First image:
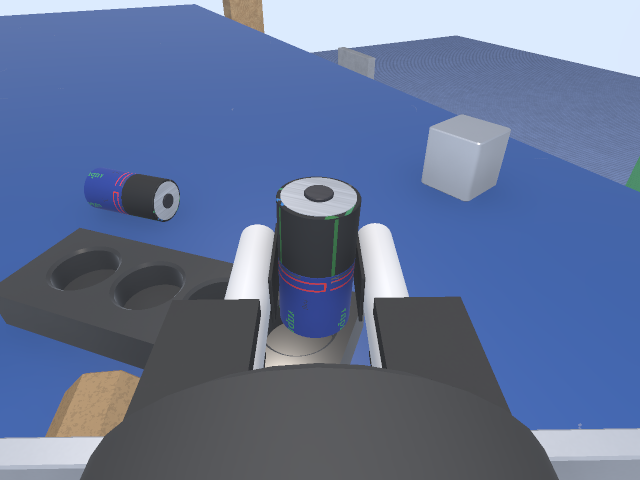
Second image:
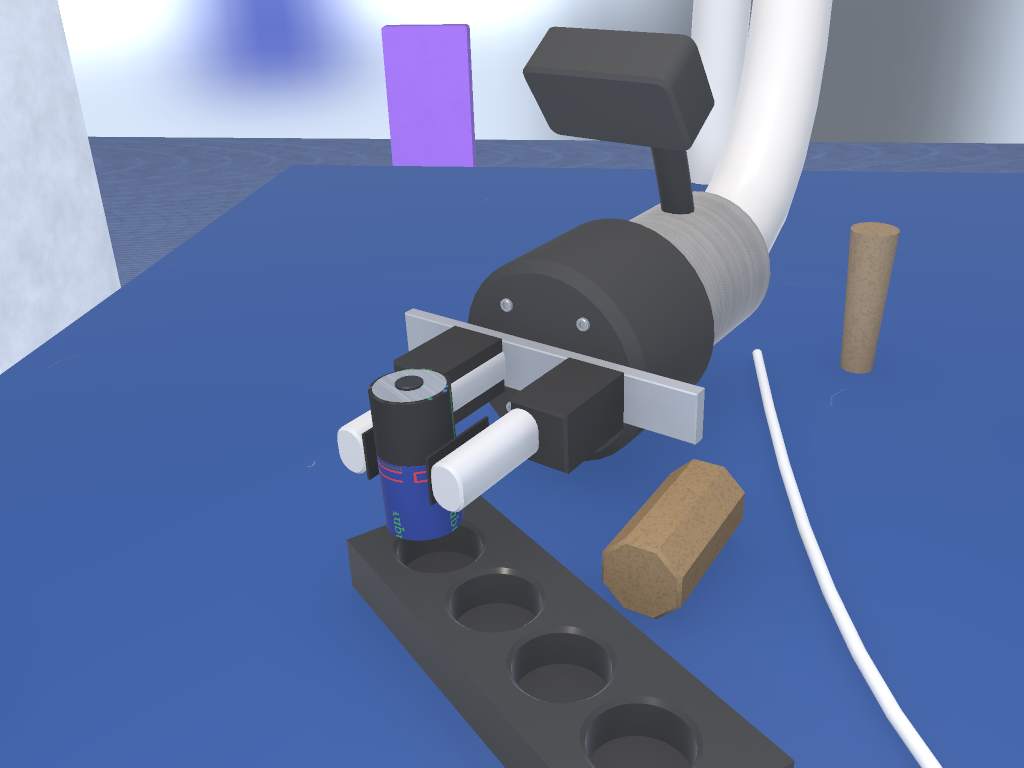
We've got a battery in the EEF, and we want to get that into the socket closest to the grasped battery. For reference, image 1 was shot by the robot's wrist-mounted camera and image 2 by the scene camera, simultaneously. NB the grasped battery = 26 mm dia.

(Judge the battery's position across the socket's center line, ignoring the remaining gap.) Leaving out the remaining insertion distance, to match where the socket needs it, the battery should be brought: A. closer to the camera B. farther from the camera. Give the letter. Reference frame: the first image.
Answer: B
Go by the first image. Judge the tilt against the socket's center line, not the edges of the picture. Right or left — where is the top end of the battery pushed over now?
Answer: It is pushed over to the right.
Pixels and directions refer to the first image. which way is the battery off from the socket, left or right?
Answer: right
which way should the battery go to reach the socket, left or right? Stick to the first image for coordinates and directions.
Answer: left
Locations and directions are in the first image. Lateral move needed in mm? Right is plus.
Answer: -6.4 mm
